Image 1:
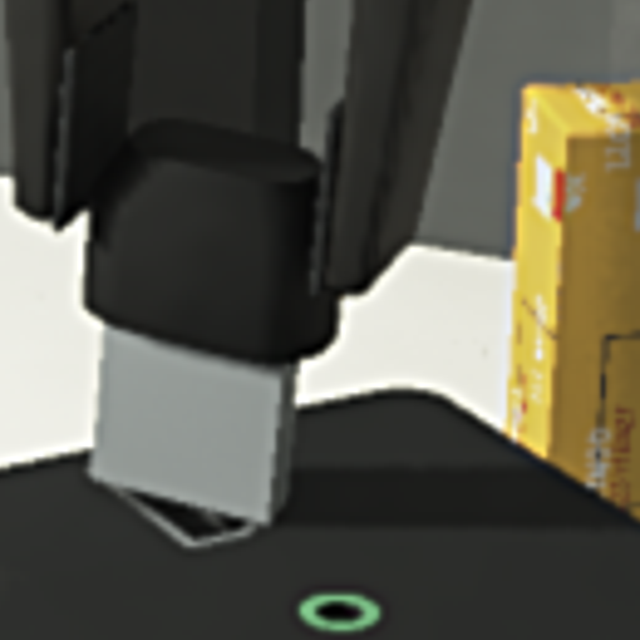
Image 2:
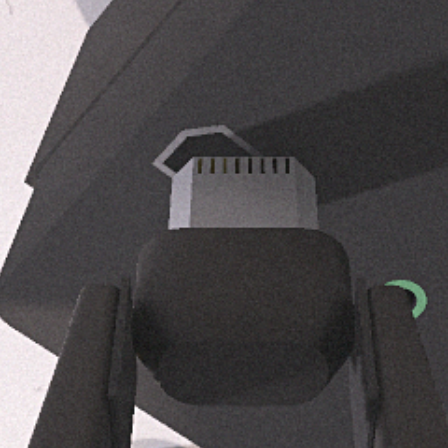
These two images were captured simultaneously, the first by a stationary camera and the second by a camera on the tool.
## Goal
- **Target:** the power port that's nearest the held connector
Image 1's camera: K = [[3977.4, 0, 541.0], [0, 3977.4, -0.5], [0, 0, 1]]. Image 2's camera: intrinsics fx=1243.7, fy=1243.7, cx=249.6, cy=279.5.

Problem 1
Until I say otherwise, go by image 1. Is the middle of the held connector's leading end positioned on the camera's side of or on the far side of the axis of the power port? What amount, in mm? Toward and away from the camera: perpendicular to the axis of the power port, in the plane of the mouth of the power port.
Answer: far side, 0.5 mm

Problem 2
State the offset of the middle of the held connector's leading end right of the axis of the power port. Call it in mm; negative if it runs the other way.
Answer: 0.9

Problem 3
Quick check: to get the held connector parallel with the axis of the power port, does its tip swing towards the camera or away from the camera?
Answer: towards

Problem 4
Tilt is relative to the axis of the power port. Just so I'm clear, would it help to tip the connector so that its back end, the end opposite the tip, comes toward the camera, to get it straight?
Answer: No

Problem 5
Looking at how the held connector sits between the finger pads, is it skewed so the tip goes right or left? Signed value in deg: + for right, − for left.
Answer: 0.0

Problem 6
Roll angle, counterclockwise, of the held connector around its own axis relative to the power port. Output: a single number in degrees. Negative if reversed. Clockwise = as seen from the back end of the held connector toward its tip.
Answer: 38.7

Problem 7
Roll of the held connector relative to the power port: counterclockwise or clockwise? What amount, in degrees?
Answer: counterclockwise, 38.7°

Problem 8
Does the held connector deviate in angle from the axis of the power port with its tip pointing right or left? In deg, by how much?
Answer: left, 2.9°

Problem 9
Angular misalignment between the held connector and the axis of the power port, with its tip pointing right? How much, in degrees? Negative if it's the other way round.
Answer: -2.9
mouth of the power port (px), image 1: [184, 496]
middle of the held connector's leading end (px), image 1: [194, 484]
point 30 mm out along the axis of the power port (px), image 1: [194, 203]
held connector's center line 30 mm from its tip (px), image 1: [220, 202]
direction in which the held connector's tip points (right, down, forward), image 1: [-0.11, 0.92, 0.37]
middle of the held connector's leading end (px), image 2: [243, 182]
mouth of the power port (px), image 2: [239, 182]
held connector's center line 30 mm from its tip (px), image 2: [243, 340]
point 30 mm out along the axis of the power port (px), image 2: [217, 326]
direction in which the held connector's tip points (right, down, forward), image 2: [0.00, -0.64, 0.77]
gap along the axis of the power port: 1.1 mm
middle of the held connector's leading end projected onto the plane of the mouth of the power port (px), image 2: [244, 178]
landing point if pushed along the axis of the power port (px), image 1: [194, 494]
